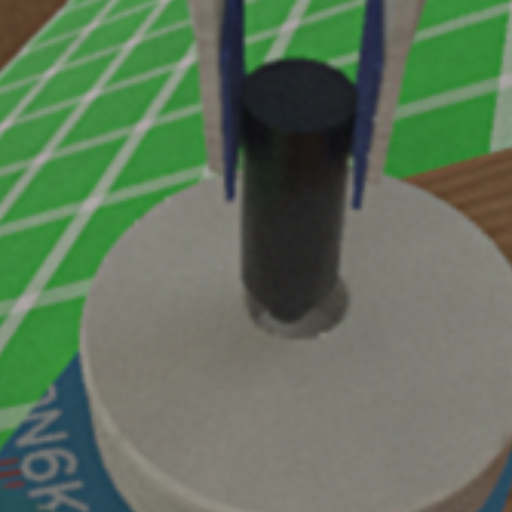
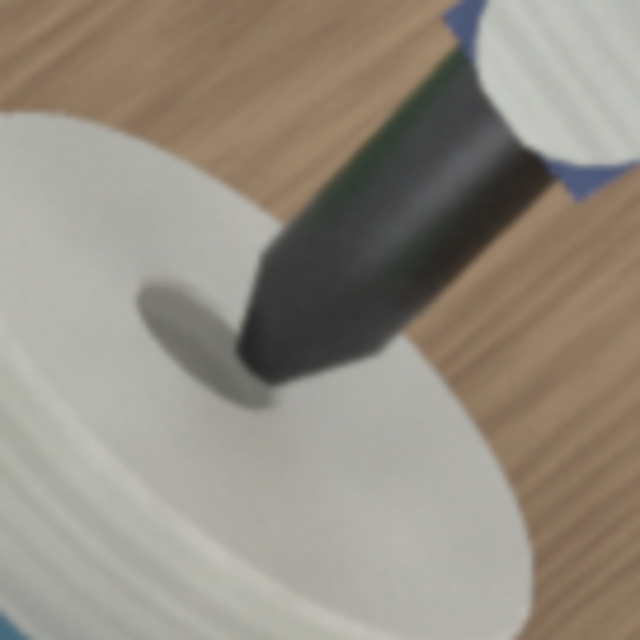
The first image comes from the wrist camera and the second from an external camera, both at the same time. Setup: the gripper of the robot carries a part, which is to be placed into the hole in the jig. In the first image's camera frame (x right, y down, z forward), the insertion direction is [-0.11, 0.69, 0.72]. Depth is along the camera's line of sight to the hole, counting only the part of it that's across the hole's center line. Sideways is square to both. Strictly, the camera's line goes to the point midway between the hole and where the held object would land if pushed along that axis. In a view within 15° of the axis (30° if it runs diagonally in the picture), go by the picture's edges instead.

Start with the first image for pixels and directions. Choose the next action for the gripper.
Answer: Move the part 1.7 mm to the right and 5.8 mm away from the viewer. Then guide it straight in.
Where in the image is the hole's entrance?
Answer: (297, 293)
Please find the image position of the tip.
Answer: (287, 308)
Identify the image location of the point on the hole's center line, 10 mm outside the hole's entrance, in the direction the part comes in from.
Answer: (300, 258)
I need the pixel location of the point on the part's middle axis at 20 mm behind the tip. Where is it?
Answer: (291, 233)
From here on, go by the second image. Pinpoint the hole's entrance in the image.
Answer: (209, 341)
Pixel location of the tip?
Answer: (259, 364)
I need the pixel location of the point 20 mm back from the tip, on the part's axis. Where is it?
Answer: (386, 235)
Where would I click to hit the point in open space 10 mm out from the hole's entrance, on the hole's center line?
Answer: (269, 279)
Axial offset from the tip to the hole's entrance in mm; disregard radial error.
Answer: 2.7 mm
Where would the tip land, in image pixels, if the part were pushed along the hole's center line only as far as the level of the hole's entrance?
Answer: (242, 381)
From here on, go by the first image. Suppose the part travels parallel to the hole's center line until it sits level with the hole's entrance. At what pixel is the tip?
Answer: (287, 317)
